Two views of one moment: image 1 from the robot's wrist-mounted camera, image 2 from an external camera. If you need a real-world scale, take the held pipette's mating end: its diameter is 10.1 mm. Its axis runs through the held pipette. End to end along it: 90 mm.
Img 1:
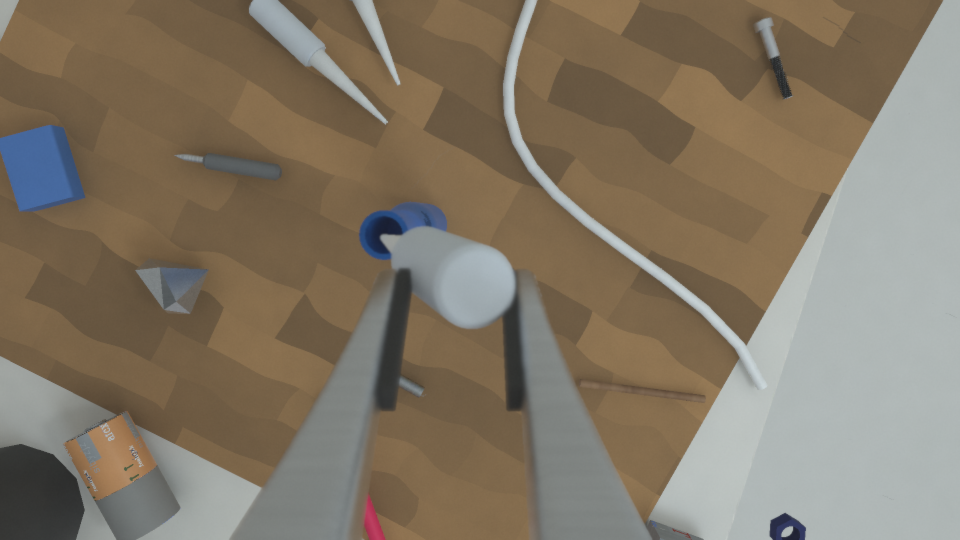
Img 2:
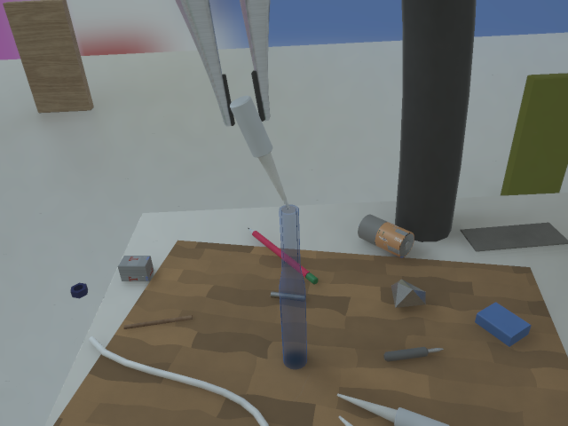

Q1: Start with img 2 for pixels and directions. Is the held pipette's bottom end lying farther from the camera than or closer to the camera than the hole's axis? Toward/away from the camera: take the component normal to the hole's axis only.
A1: farther

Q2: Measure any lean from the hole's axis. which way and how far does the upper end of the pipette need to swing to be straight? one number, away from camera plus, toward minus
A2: +2°

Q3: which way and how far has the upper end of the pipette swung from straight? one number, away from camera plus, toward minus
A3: -2°

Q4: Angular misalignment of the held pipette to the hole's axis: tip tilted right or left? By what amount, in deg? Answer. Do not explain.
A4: 19 degrees right

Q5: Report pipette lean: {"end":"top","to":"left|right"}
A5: {"end":"top","to":"left"}
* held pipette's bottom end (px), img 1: [383, 237]
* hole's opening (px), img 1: [383, 235]
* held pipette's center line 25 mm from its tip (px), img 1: [400, 247]
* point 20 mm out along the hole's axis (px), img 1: [373, 237]
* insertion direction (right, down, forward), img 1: [0.00, -0.09, 1.00]
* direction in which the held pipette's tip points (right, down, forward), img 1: [-0.32, -0.14, 0.94]
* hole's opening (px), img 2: [288, 209]
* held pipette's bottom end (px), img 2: [288, 208]
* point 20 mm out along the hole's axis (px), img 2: [287, 185]
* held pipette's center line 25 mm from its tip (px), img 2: [276, 181]
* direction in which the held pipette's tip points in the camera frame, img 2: [0.36, 0.78, 0.51]
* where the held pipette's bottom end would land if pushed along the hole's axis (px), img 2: [288, 209]
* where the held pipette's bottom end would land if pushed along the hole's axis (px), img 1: [383, 237]

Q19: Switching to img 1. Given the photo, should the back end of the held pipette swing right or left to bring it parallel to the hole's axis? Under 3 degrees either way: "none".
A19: left

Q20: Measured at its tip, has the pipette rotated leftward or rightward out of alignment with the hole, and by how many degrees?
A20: Leftward, 19°
